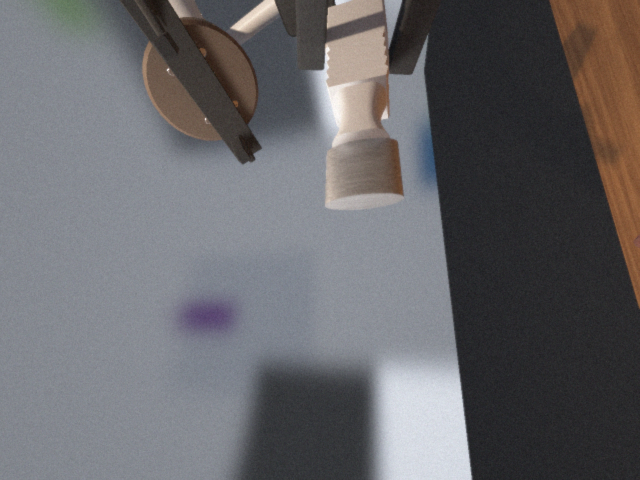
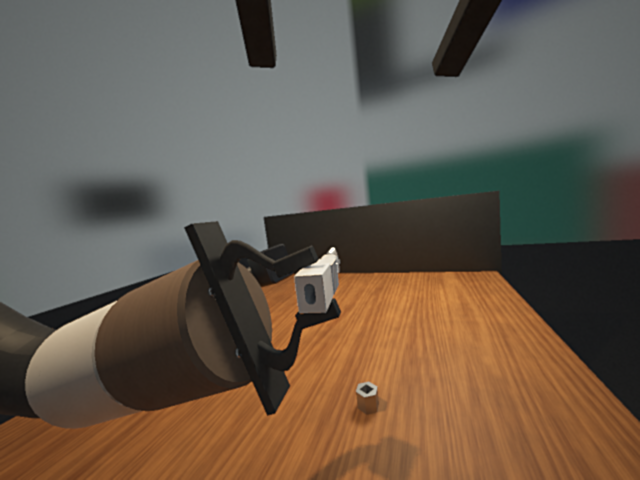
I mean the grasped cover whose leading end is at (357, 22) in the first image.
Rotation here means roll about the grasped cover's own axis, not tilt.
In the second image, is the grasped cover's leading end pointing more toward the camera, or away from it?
Toward
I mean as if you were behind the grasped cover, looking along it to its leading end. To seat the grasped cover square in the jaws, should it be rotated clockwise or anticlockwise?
Clockwise
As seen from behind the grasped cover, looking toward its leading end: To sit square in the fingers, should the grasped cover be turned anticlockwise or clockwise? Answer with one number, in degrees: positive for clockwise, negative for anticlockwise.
18
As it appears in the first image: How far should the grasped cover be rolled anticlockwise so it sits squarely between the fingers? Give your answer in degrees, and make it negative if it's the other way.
-18
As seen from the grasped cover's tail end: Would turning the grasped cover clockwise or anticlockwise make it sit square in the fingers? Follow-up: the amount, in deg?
Clockwise, 18°
